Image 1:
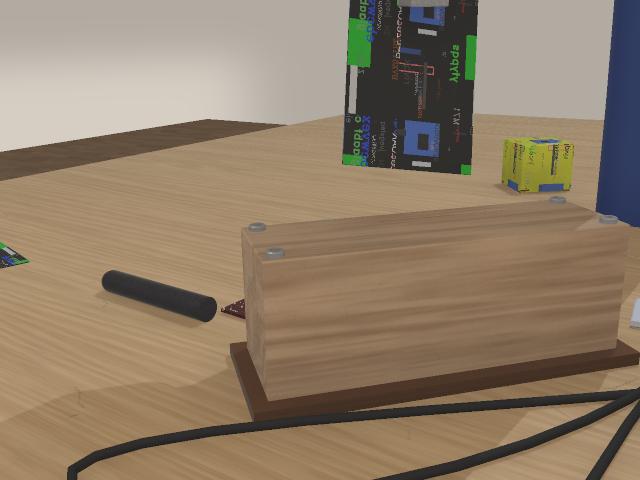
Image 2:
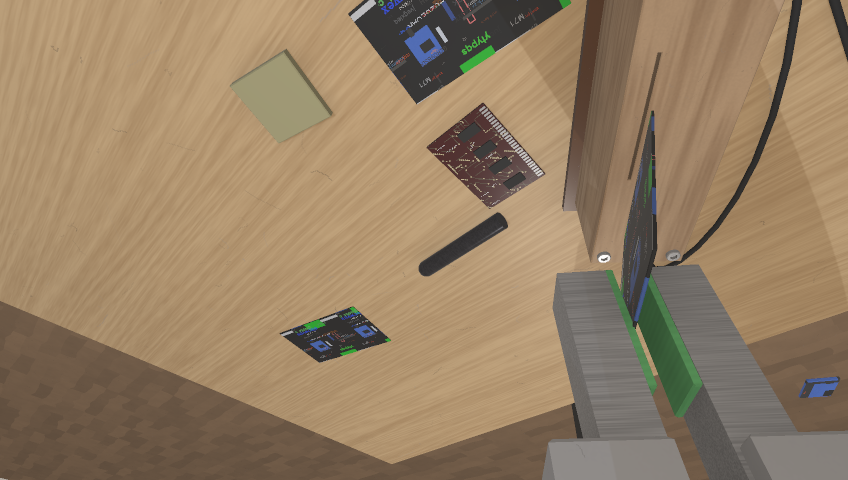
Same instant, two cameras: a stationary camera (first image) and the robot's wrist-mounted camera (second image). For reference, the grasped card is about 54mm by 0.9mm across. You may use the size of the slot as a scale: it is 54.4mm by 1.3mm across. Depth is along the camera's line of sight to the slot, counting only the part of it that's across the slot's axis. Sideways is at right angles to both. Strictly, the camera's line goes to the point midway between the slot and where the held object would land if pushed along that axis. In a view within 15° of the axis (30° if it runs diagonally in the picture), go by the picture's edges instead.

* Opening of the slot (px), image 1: (442, 215)
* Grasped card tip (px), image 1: (408, 170)
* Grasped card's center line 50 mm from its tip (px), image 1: (413, 43)
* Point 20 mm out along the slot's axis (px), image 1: (444, 165)
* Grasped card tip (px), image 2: (637, 179)
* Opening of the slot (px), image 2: (643, 123)
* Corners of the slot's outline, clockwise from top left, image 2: (657, 55), (661, 55), (631, 177), (628, 177)
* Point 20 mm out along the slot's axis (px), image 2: (658, 150)
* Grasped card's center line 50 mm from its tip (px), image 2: (634, 253)
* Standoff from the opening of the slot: 19 mm
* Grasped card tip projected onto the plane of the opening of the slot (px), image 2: (626, 153)
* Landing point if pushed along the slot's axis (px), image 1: (407, 215)
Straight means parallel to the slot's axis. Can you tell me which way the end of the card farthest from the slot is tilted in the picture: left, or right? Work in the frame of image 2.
Left
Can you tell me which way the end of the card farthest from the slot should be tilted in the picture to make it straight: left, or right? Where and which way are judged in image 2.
Right
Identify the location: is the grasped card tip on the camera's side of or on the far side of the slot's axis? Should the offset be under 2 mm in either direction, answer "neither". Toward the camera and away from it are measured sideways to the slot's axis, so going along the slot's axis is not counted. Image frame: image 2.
Far side
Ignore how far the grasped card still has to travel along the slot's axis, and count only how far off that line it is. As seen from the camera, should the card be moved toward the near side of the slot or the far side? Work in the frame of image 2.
near
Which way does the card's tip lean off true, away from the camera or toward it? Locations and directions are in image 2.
Away
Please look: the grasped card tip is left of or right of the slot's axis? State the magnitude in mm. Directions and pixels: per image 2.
Left, 10 mm
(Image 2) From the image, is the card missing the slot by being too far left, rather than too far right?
Yes
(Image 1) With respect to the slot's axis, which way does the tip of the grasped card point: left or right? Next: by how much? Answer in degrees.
Left, 1°
